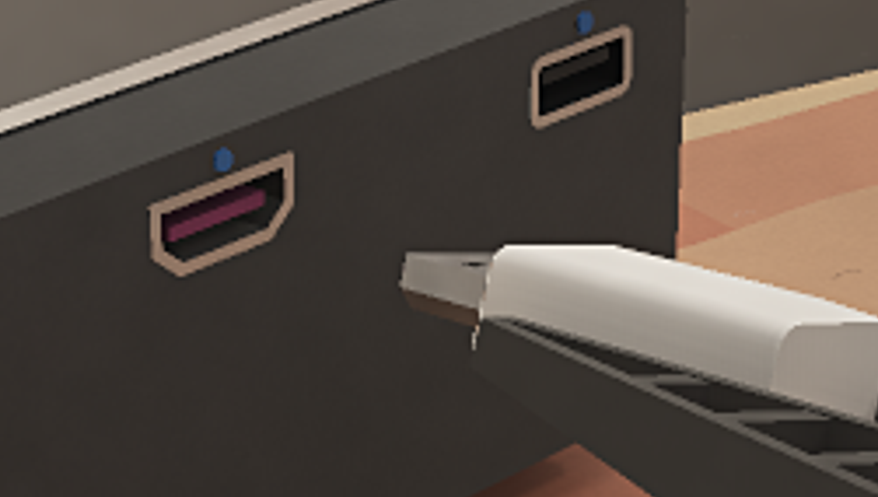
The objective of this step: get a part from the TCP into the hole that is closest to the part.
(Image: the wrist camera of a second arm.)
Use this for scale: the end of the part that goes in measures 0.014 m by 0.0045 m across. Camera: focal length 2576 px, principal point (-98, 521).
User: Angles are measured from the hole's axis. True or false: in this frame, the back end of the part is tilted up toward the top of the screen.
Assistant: True
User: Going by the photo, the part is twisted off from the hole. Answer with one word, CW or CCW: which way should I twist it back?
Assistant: CCW
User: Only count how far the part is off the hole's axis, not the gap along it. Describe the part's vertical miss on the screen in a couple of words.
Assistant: Too far up
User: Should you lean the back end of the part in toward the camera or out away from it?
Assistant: toward
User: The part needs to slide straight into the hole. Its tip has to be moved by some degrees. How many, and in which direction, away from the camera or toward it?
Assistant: 4 degrees, away from the camera.
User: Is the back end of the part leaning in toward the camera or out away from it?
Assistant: away
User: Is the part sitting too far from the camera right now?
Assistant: Yes
